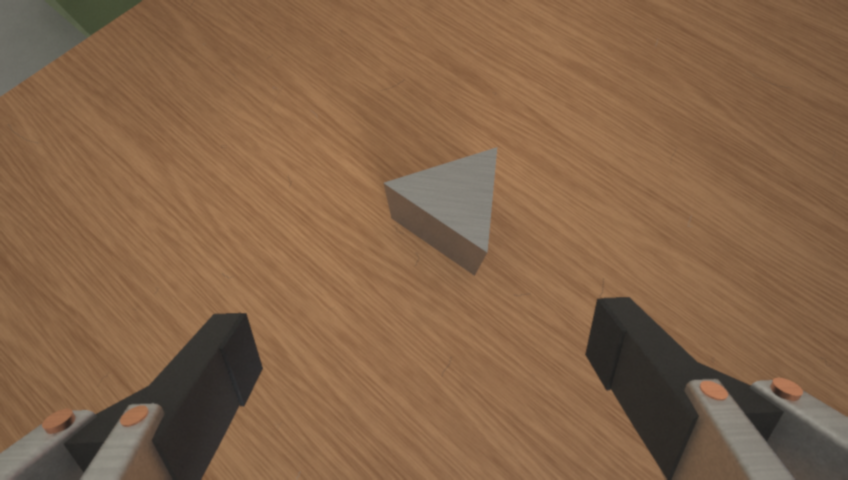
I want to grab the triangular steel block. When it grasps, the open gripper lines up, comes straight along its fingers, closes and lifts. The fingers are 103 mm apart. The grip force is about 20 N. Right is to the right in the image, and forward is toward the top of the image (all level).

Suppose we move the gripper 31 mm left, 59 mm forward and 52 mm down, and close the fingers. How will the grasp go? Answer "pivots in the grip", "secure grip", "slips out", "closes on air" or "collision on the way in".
collision on the way in
